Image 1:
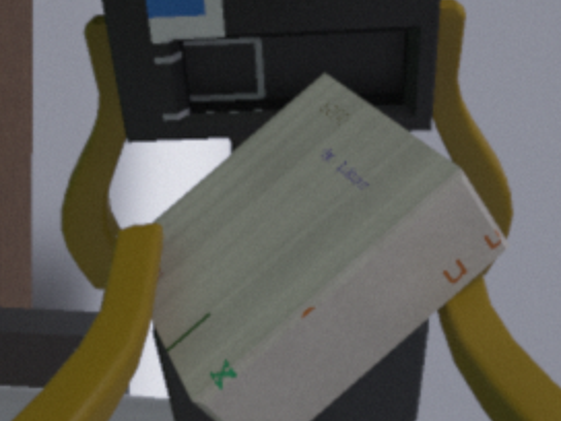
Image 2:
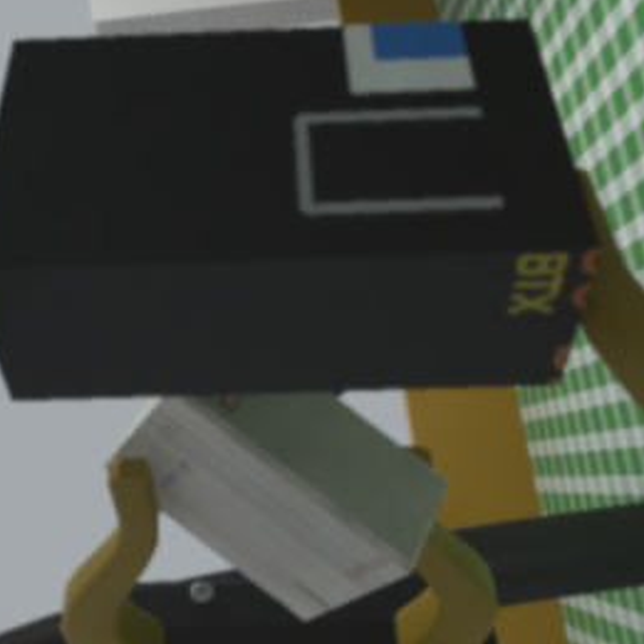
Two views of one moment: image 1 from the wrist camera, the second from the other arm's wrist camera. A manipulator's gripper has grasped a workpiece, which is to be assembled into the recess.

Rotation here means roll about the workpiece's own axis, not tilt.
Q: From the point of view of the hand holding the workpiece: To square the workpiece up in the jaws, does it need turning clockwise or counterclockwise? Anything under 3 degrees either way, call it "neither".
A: Clockwise
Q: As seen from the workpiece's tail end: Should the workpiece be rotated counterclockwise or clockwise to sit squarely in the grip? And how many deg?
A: Clockwise, 33 degrees
